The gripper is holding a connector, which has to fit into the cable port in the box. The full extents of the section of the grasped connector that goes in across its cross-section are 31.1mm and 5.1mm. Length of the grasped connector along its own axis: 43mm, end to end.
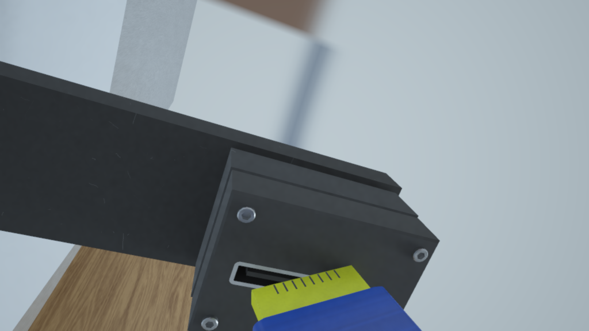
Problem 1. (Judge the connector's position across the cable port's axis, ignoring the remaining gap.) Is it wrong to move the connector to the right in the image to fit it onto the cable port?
Yes
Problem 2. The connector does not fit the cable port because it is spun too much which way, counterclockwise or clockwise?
counterclockwise
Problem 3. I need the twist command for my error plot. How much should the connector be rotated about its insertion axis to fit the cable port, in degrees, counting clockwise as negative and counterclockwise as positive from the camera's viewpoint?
-17°
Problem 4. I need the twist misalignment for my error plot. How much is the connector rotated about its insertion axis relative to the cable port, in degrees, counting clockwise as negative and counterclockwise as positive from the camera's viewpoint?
17°
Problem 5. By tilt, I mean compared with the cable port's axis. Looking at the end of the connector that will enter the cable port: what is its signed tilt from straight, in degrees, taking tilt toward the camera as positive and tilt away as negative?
7°
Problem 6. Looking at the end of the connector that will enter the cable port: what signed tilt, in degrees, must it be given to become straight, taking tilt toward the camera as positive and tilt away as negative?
-7°
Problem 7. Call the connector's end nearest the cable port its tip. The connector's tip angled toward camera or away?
toward
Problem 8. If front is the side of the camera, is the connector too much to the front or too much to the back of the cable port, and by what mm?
Too much to the front, 1.9 mm.
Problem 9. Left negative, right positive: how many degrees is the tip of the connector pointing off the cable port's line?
-13°
